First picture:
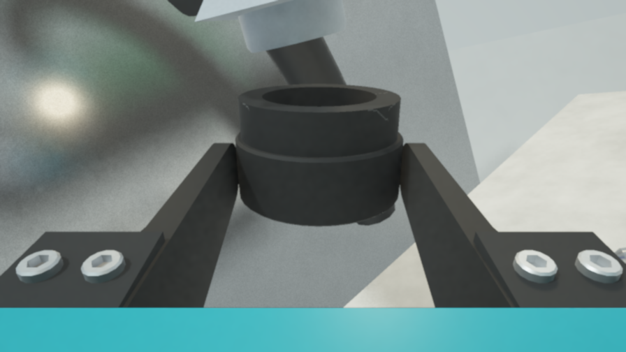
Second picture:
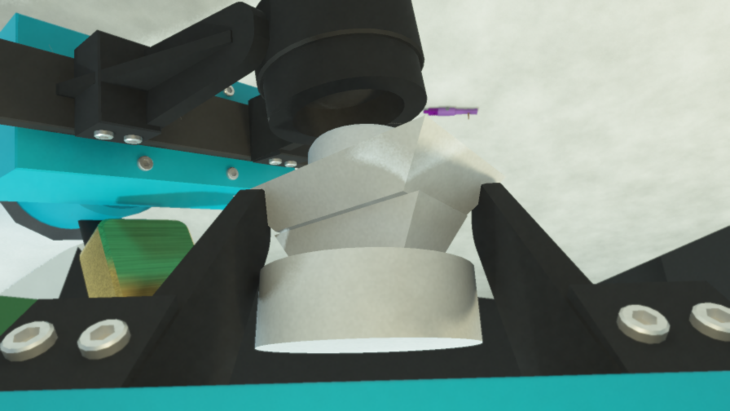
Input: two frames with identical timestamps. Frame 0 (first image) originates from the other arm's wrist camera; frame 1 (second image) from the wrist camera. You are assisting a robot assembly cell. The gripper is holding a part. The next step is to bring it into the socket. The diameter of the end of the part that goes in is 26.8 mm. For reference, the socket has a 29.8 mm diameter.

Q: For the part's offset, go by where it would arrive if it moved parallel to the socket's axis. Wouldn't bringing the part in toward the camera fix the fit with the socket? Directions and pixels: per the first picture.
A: Yes
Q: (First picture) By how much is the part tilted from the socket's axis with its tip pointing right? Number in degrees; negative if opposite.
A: 13
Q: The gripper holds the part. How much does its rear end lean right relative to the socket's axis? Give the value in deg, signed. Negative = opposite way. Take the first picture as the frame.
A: -13
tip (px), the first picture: [297, 40]
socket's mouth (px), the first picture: [319, 95]
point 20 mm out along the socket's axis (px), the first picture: [319, 11]
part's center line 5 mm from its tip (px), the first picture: [293, 20]
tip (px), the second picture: [364, 151]
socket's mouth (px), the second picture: [349, 116]
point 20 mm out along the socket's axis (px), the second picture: [362, 188]
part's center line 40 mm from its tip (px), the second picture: [368, 324]
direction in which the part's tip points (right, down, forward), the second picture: [-0.03, -0.94, 0.35]
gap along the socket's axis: 13.2 mm
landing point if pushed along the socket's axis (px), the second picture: [355, 100]
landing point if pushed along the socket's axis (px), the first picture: [298, 91]
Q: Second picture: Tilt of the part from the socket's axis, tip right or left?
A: right
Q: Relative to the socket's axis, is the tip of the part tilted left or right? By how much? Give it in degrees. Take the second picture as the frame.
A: right, 9°
